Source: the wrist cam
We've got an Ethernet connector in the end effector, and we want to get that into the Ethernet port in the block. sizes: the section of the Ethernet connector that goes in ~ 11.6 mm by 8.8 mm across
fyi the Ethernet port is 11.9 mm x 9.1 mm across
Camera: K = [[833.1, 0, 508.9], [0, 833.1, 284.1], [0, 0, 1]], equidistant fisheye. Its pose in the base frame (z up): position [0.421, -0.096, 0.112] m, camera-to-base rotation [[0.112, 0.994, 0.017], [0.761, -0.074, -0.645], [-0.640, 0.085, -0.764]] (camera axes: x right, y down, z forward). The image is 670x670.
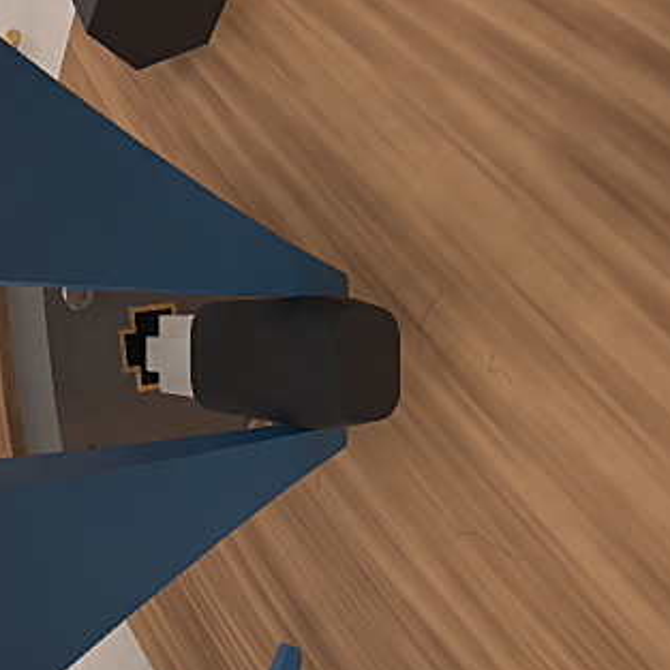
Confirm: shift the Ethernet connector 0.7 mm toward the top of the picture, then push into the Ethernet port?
Not yet. Turn the Ethernet connector 7° anticlockwise, as seen from its tail end. Then make that move, and push it straight in.
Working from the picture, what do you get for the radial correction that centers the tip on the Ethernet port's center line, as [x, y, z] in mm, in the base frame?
[-0.8, 0.0, -0.1]
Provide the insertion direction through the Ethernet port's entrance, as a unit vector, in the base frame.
[-0.06, -1.00, 0.00]
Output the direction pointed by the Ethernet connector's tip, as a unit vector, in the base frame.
[-0.03, -1.00, -0.01]
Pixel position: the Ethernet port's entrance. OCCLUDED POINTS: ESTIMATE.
(156, 346)
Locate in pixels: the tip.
(177, 353)
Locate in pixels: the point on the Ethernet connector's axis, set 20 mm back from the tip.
(241, 357)
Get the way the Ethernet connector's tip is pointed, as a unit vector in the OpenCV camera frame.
[-0.75, 0.04, 0.66]
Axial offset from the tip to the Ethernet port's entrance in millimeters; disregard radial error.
7.7 mm
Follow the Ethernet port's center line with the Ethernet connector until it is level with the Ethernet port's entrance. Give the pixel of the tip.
(156, 351)
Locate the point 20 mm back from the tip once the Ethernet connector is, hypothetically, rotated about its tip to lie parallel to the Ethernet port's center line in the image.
(243, 360)
